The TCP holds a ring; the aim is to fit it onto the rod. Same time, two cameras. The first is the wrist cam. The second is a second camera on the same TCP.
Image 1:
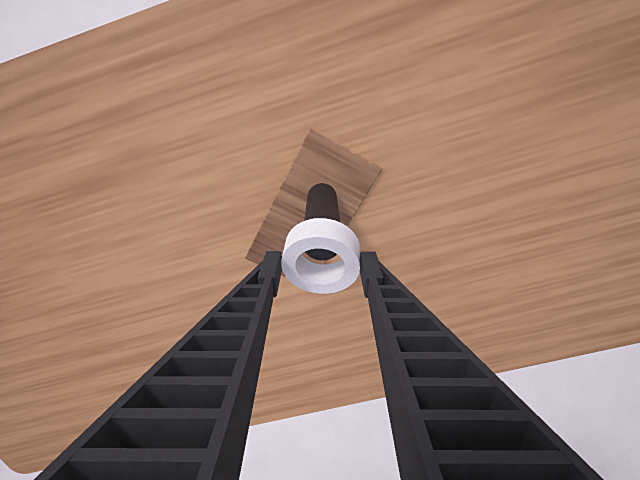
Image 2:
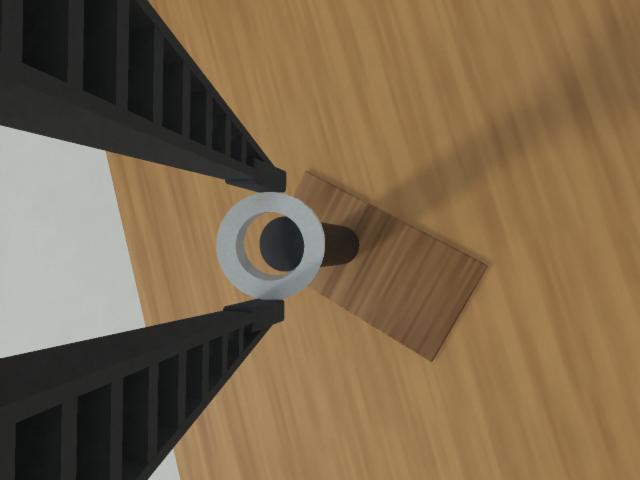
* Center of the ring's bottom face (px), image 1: (322, 247)
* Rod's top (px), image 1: (322, 242)
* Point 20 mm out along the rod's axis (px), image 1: (322, 264)
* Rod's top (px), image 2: (284, 243)
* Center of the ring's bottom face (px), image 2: (275, 243)
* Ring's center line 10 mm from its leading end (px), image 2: (270, 246)
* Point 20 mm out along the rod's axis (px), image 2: (254, 243)
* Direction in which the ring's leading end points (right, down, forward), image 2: [0.05, -0.07, 1.00]
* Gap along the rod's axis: 5.9 mm
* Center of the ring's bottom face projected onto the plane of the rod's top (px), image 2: (283, 243)
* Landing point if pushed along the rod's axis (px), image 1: (322, 241)

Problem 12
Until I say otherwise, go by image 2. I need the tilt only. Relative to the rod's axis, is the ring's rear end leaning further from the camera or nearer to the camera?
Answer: Nearer

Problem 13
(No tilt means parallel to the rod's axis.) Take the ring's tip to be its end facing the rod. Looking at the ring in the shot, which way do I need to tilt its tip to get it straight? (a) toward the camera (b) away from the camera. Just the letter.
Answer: a
